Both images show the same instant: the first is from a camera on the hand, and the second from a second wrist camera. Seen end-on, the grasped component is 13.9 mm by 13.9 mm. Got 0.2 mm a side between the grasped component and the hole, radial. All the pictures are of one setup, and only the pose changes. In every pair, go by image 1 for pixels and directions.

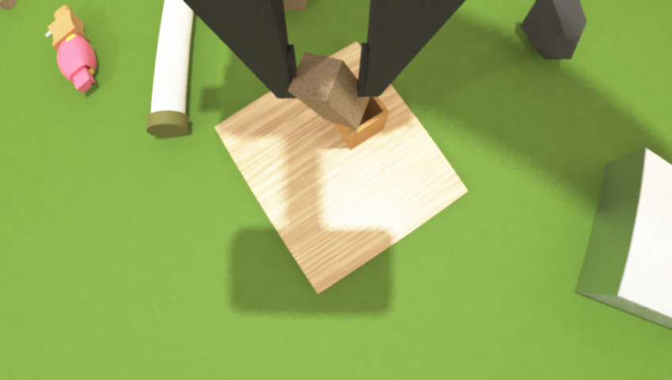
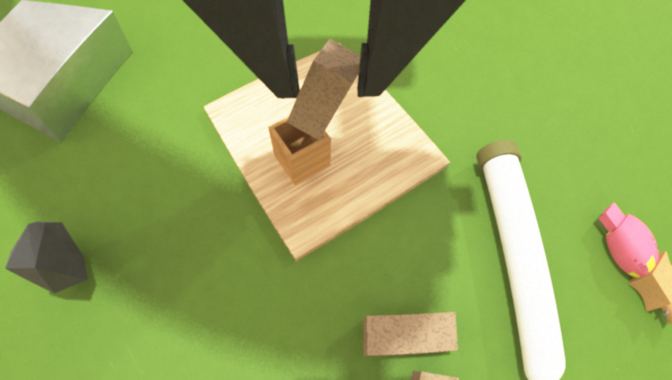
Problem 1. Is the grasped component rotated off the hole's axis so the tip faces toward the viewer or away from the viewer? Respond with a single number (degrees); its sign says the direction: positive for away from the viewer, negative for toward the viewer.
4

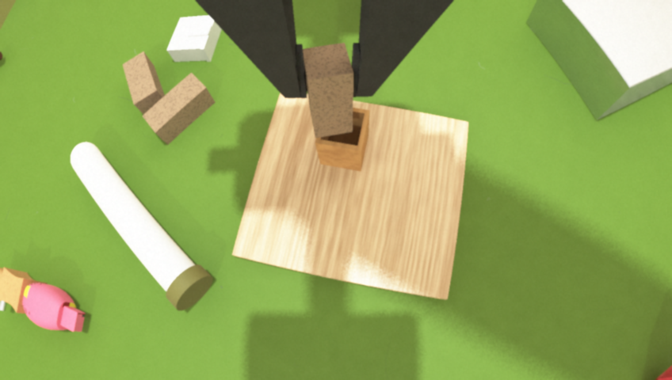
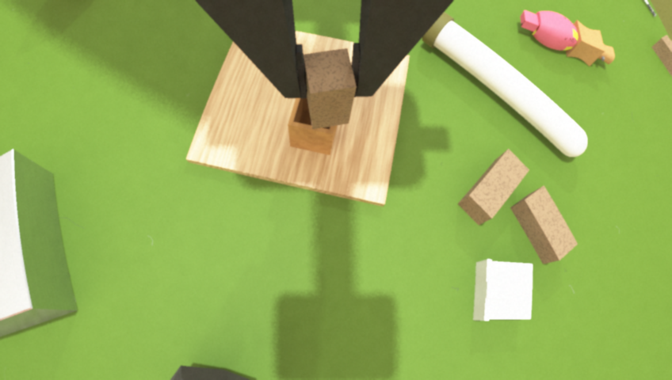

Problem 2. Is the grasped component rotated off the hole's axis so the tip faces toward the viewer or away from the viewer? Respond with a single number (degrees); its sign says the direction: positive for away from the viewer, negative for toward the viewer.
-6

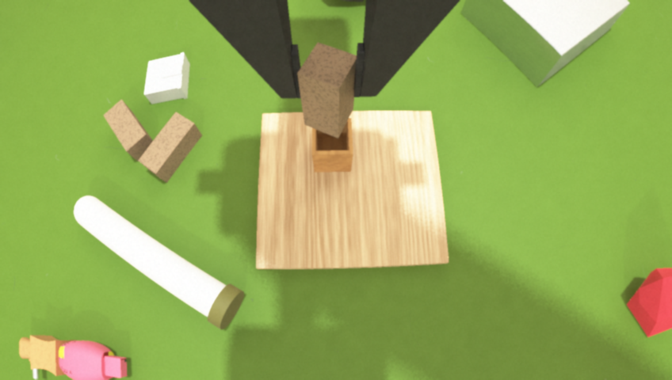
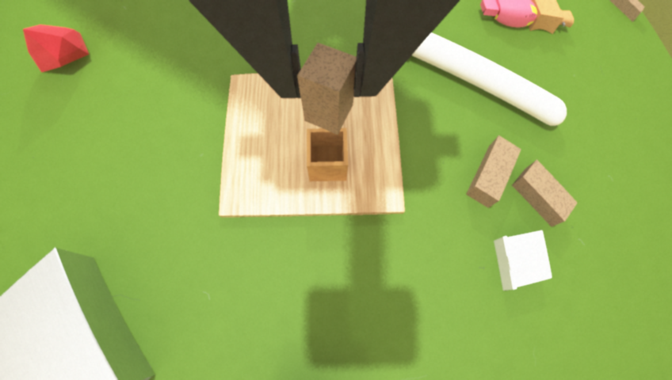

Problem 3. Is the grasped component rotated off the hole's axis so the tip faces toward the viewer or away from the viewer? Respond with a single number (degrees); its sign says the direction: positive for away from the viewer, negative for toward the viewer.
-1

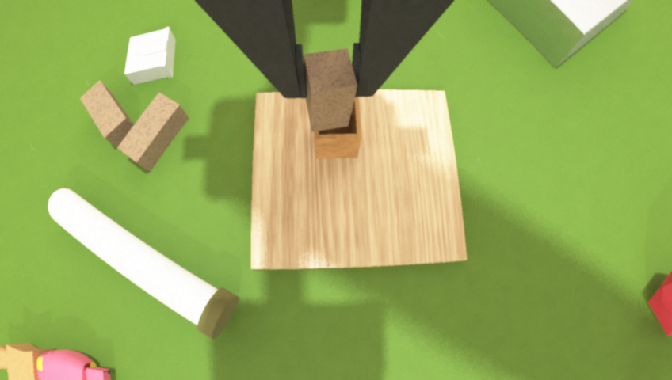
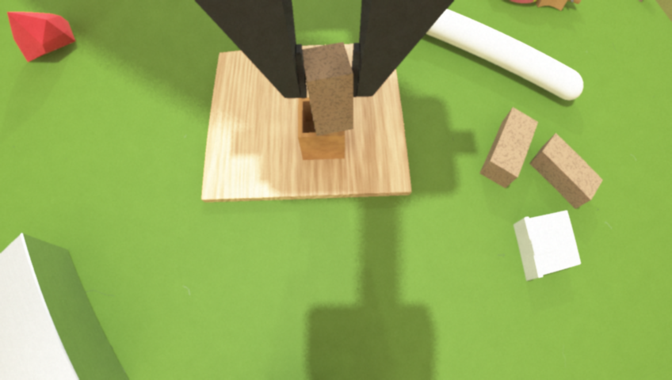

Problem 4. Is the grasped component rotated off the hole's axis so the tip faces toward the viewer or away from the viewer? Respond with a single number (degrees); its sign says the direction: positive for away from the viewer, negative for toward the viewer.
3

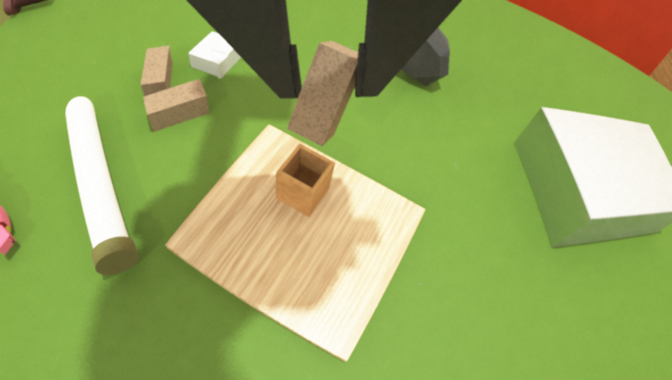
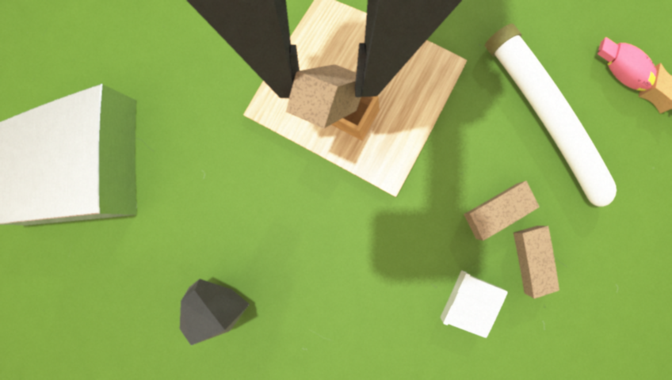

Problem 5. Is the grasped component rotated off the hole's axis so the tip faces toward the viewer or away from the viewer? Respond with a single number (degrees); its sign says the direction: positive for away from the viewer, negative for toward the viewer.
-27

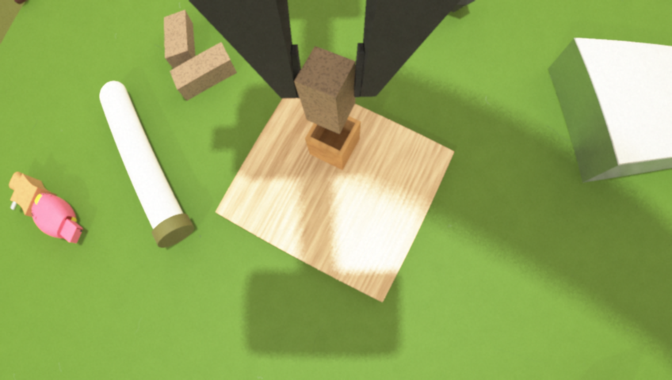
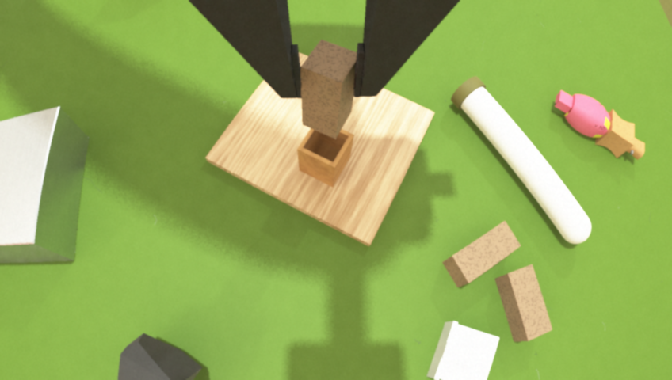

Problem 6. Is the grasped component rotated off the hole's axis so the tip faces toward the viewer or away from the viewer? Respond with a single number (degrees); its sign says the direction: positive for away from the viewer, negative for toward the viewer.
2
